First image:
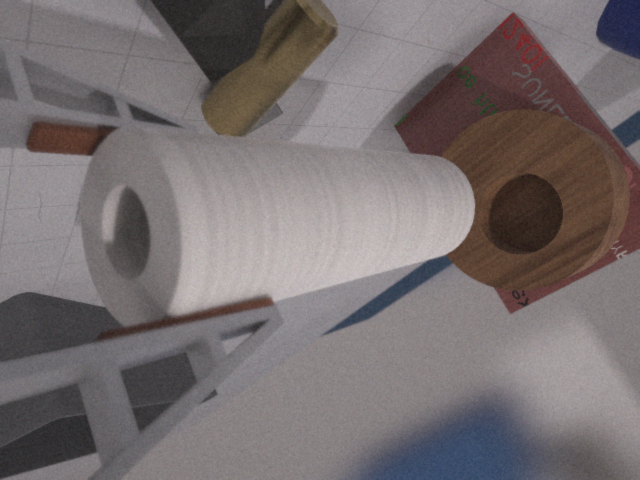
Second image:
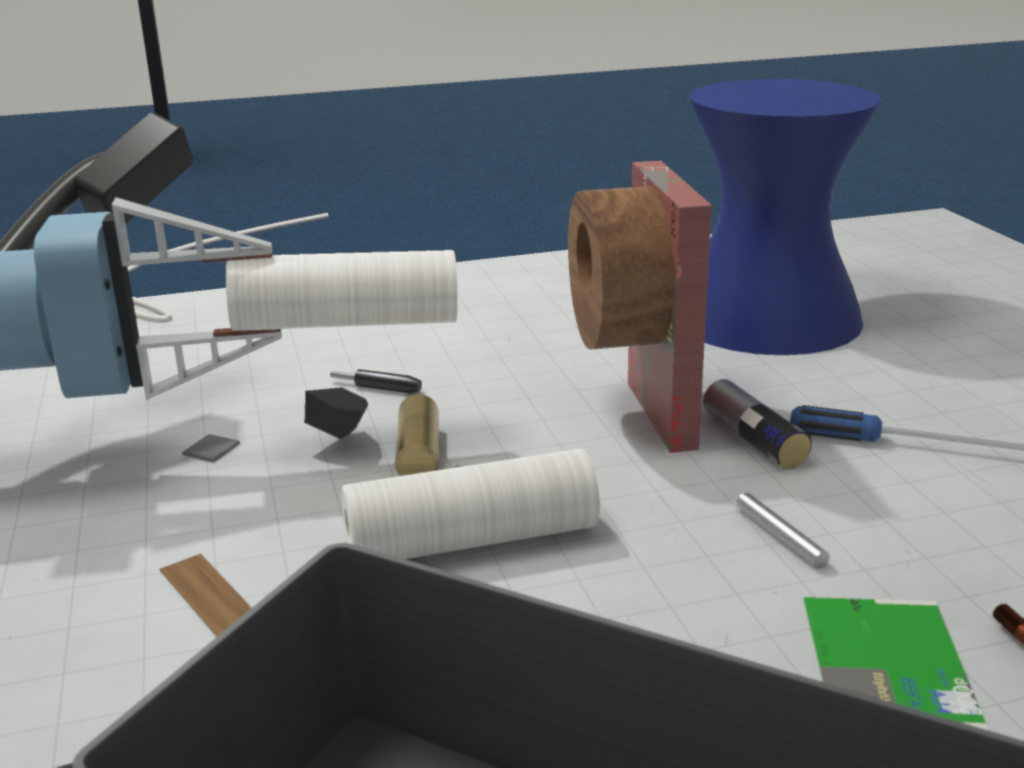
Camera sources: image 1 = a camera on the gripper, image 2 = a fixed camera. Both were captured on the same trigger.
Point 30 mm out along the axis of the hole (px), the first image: [492, 216]
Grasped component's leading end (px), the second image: [454, 286]

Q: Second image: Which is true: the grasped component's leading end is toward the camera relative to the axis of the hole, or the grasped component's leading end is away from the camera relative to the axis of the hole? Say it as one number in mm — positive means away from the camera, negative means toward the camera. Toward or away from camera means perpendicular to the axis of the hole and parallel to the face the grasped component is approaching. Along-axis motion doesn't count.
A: -1.8
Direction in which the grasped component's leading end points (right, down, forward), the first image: [0.64, -0.09, 0.76]
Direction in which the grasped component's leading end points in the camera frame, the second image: [0.99, -0.04, 0.14]

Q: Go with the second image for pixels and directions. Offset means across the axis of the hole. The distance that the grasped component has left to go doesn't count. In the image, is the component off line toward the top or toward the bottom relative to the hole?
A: Toward the bottom

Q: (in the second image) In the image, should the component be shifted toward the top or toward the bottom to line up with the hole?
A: Toward the top
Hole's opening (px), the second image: [584, 257]
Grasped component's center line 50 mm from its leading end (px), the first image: [338, 214]

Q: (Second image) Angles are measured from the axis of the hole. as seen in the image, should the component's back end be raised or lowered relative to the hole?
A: it should be lowered.

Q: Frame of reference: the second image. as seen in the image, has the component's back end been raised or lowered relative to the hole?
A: it's been raised.
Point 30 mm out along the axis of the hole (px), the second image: [526, 262]
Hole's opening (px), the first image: [518, 213]
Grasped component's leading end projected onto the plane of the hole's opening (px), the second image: [586, 276]
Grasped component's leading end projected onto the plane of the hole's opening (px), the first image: [499, 204]
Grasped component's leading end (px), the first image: [424, 207]
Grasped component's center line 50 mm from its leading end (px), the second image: [354, 289]

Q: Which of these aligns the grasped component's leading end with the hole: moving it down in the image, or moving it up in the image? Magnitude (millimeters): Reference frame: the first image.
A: Down, 4.7 mm

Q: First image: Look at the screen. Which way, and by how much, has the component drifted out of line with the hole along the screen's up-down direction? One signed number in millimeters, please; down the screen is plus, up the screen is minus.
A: -4.7 mm
